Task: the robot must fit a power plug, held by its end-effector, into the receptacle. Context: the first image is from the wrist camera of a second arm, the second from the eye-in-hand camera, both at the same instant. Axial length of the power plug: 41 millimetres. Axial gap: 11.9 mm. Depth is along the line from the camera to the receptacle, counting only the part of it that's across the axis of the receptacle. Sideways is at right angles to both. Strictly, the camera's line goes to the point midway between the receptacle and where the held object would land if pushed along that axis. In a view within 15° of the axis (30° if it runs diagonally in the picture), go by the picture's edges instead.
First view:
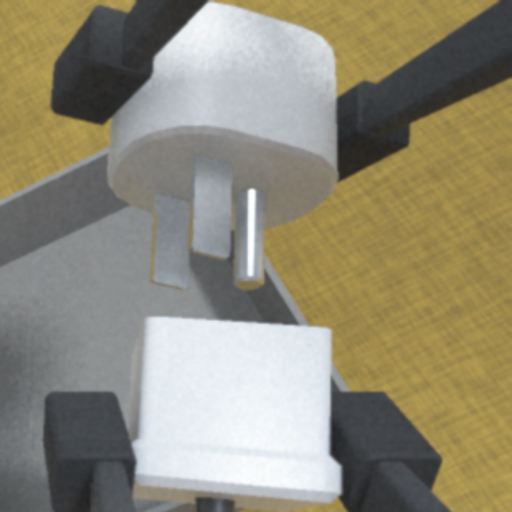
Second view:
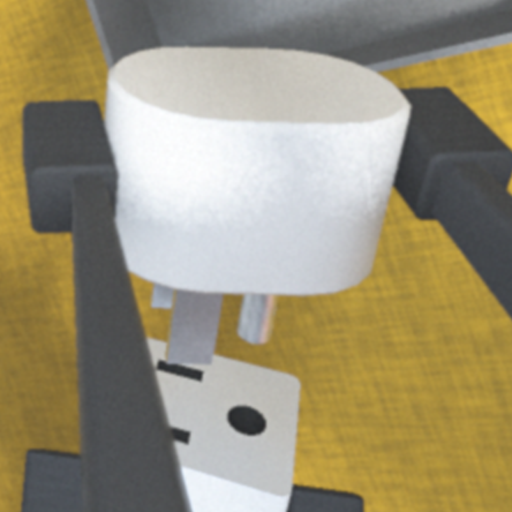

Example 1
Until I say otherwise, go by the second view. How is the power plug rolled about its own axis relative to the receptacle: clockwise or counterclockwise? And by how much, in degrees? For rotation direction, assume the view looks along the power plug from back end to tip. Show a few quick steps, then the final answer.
Across its tip, its midline runs from x=158, y=332 to x=268, y=336
Matched to the receptacle, that would run from x=158, y=320 to x=271, y=348
So it's rolled about 20° counterclockwise
So: Counterclockwise, 20°

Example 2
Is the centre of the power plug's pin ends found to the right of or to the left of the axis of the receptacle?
Left

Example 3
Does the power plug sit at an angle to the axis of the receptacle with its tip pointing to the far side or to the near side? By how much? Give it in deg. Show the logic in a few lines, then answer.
If it were straight, the power plug would be seen about 48° from end-on
It's seen about 53° from end-on
Its back end leans 53 - 48 = 5° to the far side, so its tip points to the near side
So: Near side, 5°

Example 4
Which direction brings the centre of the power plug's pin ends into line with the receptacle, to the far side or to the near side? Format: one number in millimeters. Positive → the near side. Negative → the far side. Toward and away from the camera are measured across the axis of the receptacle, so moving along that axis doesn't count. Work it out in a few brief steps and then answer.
The second view: tip at x=213, y=334, receptacle at x=206, y=409
The first view: tip at x=216, y=277, receptacle at x=222, y=343
Let g be the gap along the axis, d the offset away from the second view's camera, and s the offset to the right in the second view
s ≈ -0.7 mm
In the second view it looks 10.6 mm out along the axis: 0.68 g + 0.73 d = 10.6
In the first view it looks 10.6 mm out along the axis: 0.96 g - 0.26 d - 0.05 s = 10.6
Solving: g = 11.9 mm, d = 3.4 mm
So: 3.4
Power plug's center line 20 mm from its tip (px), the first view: x=219, y=169
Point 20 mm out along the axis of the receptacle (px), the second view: x=222, y=308
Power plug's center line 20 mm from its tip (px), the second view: x=232, y=218
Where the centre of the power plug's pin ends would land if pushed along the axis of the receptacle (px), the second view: x=204, y=391
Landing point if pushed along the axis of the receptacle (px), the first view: x=213, y=348
